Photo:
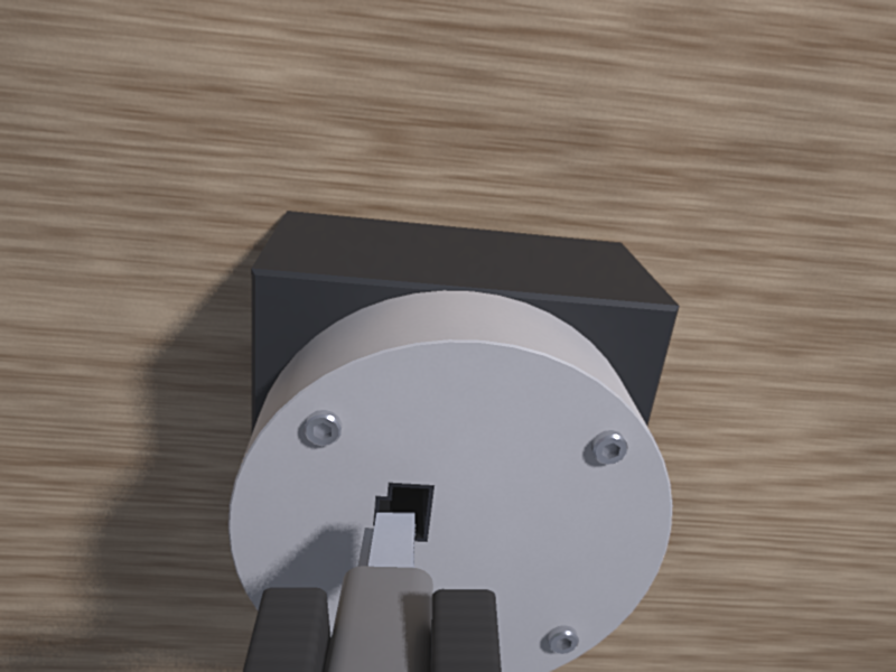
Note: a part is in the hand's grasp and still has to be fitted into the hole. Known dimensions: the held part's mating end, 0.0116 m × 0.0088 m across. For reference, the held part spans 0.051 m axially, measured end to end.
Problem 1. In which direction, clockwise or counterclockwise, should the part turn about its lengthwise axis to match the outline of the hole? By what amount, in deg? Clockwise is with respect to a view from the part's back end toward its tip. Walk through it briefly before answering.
Across its tip, its midline runs from (371, 538) to (420, 539)
Matched to the hole, that would run from (371, 536) to (420, 541)
So it's rolled about 5° counterclockwise
So: Clockwise, 5°
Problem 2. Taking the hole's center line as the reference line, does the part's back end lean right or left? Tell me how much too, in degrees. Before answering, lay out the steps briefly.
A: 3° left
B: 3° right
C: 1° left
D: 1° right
Tip at (396, 538)
20 mm back along its center line: (385, 626)
If it were straight, that would be at (393, 627)
The difference has a component of 8.0 px left
At about 6.56 px/mm, that's 8.0 / 6.56 = 1.2 mm
Its back end leans asin(1.2 / 20) = 3° that way, so its tip points right
So: A
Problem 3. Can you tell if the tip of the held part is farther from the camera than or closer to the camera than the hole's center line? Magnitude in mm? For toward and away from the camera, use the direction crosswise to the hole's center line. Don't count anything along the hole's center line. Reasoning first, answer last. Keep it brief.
Tip at (396, 538), hole at (408, 512)
Gap along the axis ≈ 11.1 mm
Pushed straight in, it lands at (397, 499)
Its miss has a component of 12.9 px closer to the camera
Scale that way ≈ 4.17 px/mm
Offset = 12.9 / 4.17 = 3.1 mm
So: Closer, 3.1 mm
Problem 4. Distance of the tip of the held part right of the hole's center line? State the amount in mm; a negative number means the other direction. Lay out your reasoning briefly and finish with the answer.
Tip at (396, 538), hole at (408, 512)
Gap along the axis ≈ 11.1 mm
Pushed straight in, it lands at (397, 499)
Its miss has a component of 11.5 px left
Scale that way ≈ 5.17 px/mm
Offset = 11.5 / 5.17 = 2.2 mm
So: -2.2
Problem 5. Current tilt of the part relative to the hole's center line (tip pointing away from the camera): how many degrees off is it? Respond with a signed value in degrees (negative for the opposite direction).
1
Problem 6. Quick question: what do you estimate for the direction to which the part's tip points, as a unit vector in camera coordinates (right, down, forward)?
[0.01, -0.40, 0.92]
